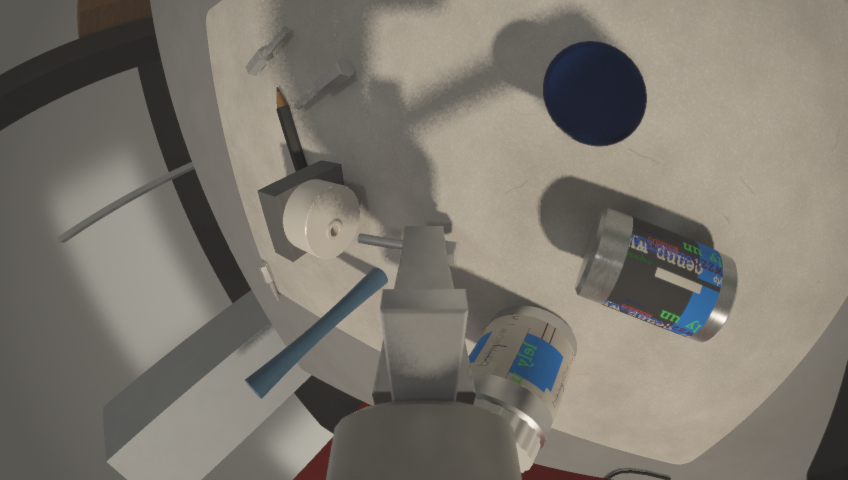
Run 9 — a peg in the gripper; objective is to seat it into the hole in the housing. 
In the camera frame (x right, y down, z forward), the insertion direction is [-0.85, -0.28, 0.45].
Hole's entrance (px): [335, 230]
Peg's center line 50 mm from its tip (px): [443, 252]
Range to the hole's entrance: 20.1 cm
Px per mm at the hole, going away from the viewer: 1.1
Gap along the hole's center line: 19.3 mm
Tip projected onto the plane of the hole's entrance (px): [336, 229]
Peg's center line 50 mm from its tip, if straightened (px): [434, 265]
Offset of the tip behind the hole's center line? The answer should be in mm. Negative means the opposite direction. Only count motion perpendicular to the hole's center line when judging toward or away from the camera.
1.1
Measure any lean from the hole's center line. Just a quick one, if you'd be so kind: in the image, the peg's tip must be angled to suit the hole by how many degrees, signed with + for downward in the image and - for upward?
-10°
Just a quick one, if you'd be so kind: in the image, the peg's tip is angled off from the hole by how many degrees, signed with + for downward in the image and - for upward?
+10°
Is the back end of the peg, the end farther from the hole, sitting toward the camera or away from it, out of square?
Away from it
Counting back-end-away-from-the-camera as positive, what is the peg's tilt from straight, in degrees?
11 degrees
